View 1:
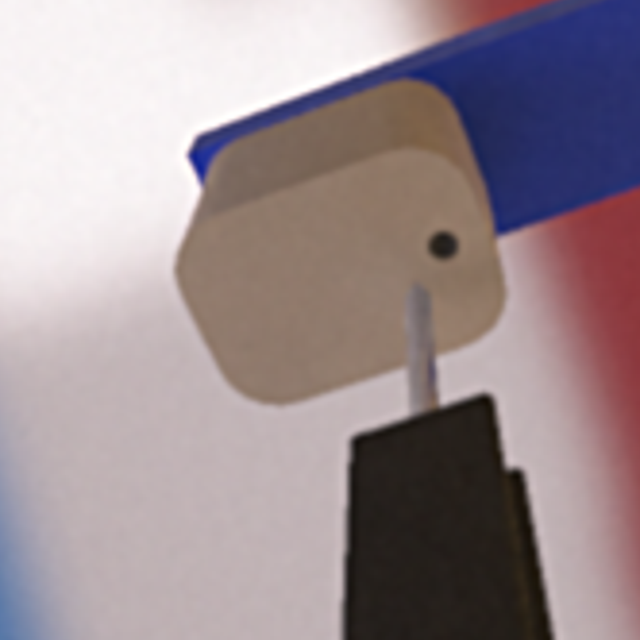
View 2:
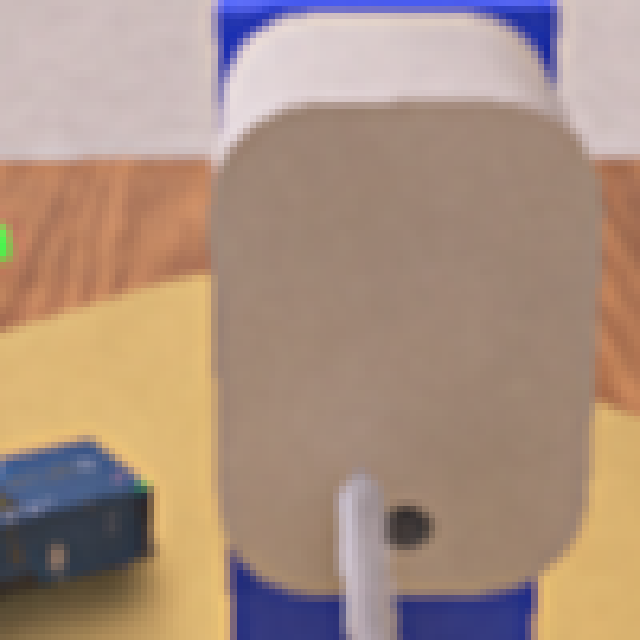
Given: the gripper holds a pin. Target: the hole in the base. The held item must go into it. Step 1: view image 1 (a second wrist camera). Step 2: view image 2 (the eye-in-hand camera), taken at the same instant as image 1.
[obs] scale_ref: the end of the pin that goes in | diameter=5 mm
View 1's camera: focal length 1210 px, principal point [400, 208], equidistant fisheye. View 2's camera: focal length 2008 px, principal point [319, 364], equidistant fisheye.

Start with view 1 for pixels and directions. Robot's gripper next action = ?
Move the pin 6 mm to the right and 7 mm nearer to the camera. Then push it straight in.
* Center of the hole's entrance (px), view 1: [443, 245]
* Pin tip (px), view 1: [416, 283]
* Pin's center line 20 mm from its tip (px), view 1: [419, 331]
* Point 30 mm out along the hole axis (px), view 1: [451, 316]
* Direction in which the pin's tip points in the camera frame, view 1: [-0.01, -0.37, 0.93]
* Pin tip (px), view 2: [359, 471]
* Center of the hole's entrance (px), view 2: [406, 528]
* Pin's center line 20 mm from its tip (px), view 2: [365, 549]
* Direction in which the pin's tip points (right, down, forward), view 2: [-0.01, -0.37, 0.93]
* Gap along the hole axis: 0 mm
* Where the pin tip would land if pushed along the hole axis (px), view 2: [359, 470]
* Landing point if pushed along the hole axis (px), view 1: [416, 282]

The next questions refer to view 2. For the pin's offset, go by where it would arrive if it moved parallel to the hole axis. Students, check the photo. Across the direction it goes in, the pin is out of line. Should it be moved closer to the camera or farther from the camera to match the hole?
Farther

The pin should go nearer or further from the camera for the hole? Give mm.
Further, 8 mm.
